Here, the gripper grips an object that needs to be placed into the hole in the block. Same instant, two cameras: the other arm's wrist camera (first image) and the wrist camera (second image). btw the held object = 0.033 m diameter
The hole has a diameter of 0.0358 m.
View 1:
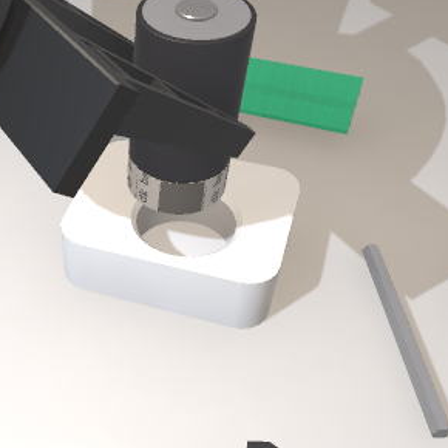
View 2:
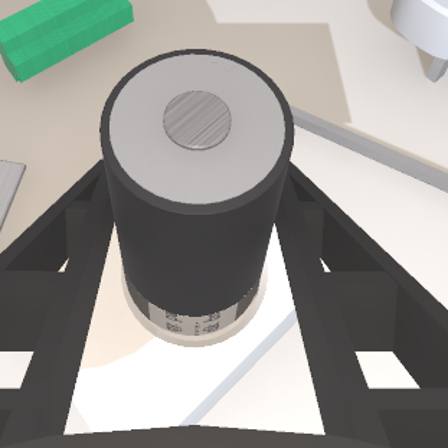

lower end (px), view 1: [175, 182]
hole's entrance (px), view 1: [186, 217]
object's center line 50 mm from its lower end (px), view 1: [191, 48]
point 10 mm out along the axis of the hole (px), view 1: [188, 196]
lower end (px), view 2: [192, 262]
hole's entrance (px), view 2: [194, 266]
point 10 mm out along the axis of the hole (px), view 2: [194, 252]
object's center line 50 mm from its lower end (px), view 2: [196, 155]
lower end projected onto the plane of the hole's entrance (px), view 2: [193, 288]
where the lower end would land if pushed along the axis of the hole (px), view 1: [172, 222]
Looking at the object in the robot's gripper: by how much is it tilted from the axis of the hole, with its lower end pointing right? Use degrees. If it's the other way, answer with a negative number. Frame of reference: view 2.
-1
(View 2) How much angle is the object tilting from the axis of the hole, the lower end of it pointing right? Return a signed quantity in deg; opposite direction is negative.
-1
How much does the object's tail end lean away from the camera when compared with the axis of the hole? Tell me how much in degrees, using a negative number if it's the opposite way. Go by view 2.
1
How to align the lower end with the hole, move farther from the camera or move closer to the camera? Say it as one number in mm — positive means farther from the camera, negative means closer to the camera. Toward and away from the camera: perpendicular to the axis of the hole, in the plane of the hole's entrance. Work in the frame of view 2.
5.6
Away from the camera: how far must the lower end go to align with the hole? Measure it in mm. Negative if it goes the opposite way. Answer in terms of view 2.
5.6
